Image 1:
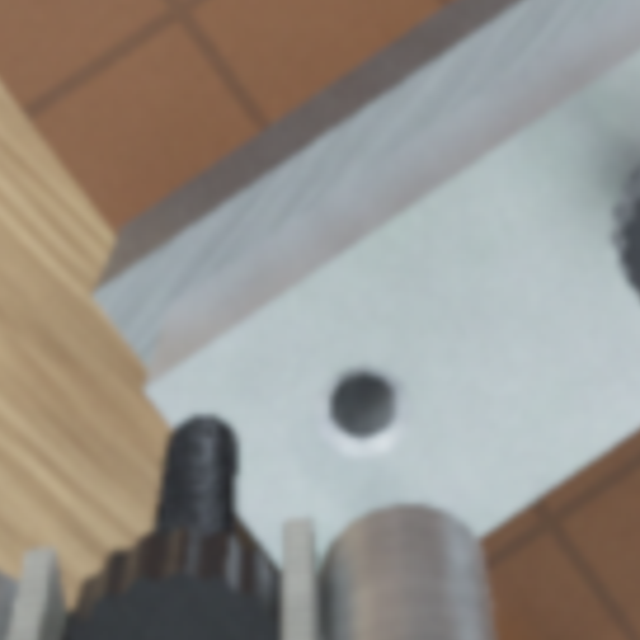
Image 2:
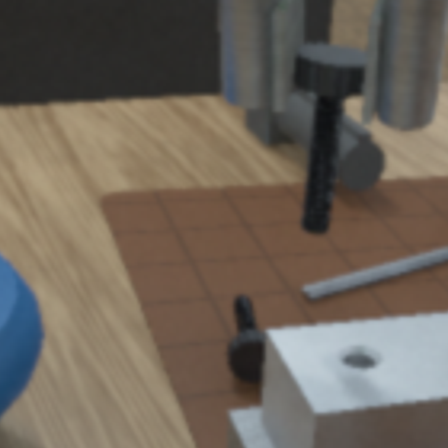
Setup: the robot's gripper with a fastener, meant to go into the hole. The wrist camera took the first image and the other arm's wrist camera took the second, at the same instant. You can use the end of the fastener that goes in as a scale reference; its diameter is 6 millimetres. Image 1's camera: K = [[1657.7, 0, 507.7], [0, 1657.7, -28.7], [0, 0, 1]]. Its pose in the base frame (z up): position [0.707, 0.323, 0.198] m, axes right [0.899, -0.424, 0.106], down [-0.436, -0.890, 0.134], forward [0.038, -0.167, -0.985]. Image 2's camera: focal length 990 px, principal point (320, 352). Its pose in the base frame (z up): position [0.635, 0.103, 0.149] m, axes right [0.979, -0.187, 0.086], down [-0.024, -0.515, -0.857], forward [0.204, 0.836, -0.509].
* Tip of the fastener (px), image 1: (203, 447)
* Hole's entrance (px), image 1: (363, 410)
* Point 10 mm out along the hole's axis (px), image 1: (366, 455)
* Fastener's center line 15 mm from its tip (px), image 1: (193, 535)
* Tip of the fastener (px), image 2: (314, 228)
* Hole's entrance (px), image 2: (359, 357)
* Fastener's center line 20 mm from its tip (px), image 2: (326, 130)
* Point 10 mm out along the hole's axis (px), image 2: (365, 313)
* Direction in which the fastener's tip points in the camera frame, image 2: [-0.11, 0.85, 0.51]
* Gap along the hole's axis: 2.25 cm
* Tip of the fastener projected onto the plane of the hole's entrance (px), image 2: (305, 328)
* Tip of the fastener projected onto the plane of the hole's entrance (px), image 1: (221, 346)

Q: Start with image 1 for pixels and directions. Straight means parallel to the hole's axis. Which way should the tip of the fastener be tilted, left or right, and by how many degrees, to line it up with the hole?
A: Right, 2 degrees

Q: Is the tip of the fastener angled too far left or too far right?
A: Too far left

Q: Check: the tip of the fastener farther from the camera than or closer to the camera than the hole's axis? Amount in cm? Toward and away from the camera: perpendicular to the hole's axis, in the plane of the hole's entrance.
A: 0.59 cm closer

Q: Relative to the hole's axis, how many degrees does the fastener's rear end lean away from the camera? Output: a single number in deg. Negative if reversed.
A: 0

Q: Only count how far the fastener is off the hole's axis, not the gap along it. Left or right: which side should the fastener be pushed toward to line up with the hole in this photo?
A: right

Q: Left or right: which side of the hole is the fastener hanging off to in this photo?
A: left

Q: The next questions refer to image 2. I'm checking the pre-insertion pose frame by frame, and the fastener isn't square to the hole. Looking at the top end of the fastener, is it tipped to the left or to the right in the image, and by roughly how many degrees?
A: To the right, about 2°

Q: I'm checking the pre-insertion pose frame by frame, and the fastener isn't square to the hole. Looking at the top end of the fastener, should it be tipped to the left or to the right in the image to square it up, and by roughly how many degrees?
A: To the left, about 2°

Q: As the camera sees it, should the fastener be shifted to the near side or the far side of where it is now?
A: the near side
